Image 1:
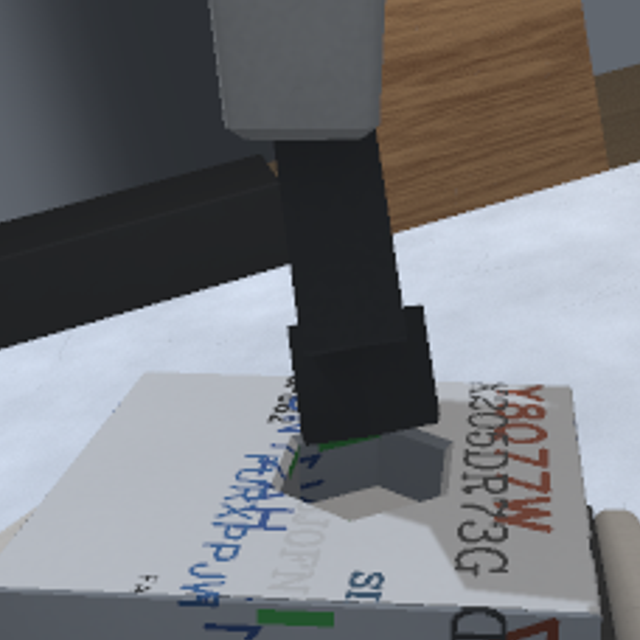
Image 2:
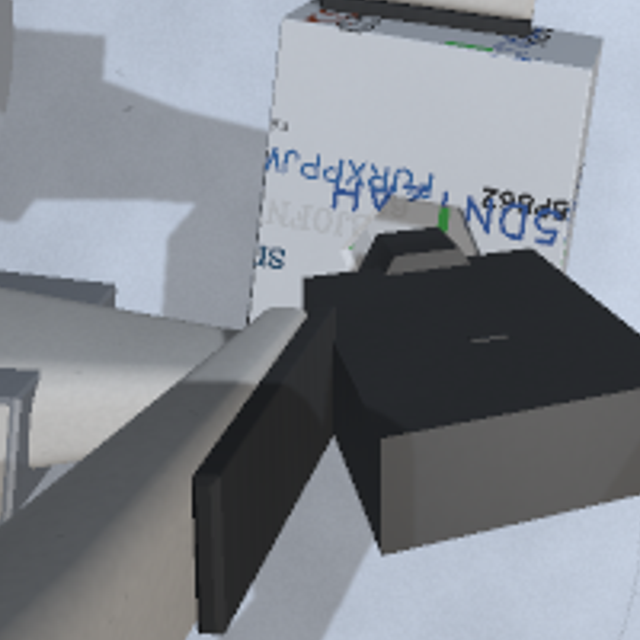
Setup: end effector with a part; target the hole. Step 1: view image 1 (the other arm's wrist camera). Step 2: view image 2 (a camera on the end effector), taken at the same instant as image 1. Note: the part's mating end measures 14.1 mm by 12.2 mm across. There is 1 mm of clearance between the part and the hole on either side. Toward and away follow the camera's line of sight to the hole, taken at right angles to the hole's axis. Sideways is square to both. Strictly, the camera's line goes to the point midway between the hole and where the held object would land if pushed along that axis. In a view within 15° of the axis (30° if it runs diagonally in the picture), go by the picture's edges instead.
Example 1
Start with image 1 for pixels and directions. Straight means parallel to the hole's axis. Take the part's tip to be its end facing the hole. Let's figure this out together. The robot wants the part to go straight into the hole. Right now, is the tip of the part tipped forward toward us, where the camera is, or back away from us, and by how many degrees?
Forward toward us, 27 degrees.
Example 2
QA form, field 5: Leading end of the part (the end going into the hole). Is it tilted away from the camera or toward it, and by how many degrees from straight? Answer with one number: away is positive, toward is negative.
-27°
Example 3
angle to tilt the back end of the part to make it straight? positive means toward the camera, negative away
+27°
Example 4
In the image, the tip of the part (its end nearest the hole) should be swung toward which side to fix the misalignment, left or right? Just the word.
left
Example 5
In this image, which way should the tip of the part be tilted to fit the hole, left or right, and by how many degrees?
Left, 8 degrees
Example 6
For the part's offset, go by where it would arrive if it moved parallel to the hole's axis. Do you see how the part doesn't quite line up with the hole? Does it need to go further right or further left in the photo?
It needs to go further left.
